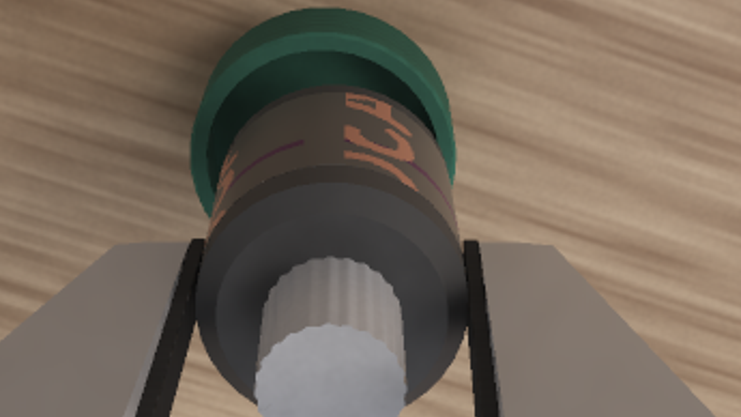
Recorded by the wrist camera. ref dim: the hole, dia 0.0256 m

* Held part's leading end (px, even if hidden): [335, 186]
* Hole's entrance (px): [323, 161]
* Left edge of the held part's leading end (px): [240, 179]
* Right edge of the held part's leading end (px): [429, 193]
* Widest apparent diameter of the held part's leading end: 189 px
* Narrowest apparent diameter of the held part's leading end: 173 px
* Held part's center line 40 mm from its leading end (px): [331, 379]
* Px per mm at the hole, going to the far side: 8.4
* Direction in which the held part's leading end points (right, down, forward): [-0.03, -0.38, 0.93]
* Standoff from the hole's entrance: 4 mm
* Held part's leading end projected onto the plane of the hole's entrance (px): [336, 172]
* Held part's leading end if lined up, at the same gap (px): [321, 174]
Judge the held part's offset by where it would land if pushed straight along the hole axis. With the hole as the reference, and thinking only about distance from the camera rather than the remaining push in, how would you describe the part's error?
Further from the camera than the target
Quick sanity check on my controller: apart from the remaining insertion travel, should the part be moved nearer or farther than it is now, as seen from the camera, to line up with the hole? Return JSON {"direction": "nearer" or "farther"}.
{"direction": "nearer"}
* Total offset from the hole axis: 2 mm
